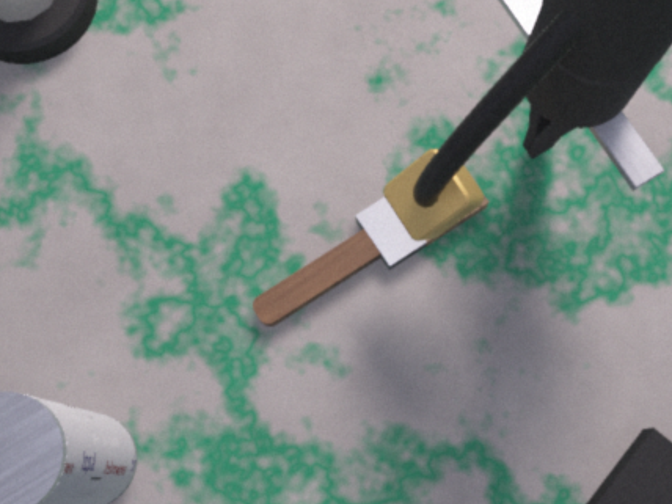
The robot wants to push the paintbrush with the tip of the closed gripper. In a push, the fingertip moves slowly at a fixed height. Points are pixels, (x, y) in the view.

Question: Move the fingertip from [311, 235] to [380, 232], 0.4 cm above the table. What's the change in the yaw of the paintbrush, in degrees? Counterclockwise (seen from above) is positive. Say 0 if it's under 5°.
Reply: 0
